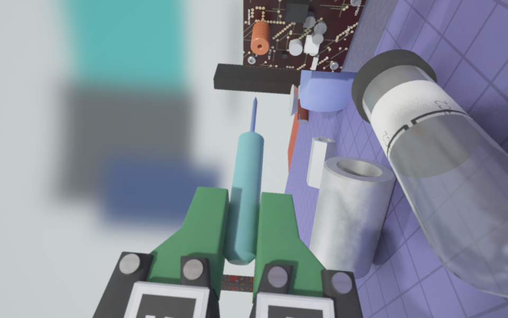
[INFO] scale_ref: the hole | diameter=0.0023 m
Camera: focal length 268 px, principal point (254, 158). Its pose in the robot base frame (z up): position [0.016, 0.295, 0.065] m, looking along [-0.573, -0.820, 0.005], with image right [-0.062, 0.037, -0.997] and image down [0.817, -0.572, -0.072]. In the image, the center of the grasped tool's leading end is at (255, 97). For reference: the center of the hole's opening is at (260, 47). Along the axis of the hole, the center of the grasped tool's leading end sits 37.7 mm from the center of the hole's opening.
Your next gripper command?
It's lined up and straight, so guide it straight in.
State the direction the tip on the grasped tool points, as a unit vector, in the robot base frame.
[-1.00, 0.00, -0.01]
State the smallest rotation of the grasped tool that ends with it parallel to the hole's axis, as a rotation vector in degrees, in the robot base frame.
[0, 1, 0]
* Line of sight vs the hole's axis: 32 deg
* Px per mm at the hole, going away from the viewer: 1.8
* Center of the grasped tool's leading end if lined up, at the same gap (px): (255, 97)
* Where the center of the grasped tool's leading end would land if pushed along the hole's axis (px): (260, 46)
